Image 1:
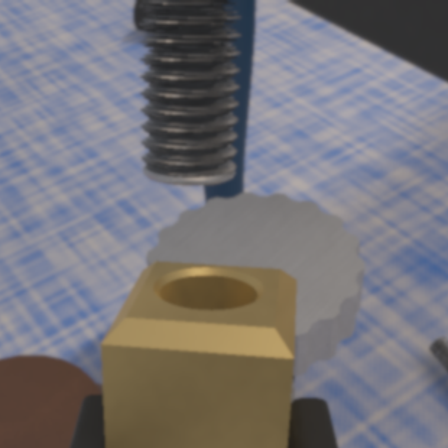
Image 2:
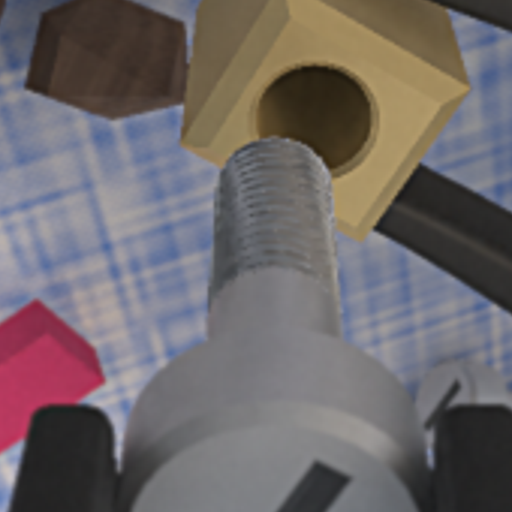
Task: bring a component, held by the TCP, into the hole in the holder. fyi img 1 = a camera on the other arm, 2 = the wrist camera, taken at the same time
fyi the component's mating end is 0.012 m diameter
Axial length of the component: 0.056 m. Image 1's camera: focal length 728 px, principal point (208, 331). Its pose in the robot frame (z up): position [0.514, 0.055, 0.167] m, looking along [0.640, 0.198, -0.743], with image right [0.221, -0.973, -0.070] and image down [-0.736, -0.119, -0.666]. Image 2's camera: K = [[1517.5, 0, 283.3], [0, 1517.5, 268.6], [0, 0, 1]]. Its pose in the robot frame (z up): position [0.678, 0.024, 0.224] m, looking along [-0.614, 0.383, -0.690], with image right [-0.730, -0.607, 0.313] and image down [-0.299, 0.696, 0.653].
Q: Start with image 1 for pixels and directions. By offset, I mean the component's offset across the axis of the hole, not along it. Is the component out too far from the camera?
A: Yes
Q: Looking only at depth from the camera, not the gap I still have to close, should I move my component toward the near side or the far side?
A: Toward the near side.
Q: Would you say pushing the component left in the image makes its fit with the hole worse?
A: Yes
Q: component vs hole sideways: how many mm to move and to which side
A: 2.8 mm, right
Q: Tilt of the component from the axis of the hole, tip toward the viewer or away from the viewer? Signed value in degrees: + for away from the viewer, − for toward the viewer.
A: 0.0
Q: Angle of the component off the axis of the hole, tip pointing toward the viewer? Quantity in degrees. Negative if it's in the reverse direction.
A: 0.0
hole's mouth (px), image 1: (208, 287)
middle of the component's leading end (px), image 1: (188, 174)
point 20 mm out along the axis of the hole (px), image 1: (212, 129)
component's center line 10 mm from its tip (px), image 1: (189, 91)
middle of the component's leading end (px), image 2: (274, 188)
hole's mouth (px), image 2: (314, 122)
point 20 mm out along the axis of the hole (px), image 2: (318, 205)
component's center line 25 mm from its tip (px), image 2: (274, 314)
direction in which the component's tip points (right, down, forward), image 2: [-0.01, -0.49, 0.87]
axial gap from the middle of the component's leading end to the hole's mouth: 13.8 mm
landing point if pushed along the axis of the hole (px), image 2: (274, 132)
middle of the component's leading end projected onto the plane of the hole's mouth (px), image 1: (187, 277)
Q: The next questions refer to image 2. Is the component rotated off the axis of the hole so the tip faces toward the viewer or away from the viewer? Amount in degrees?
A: 0.0°
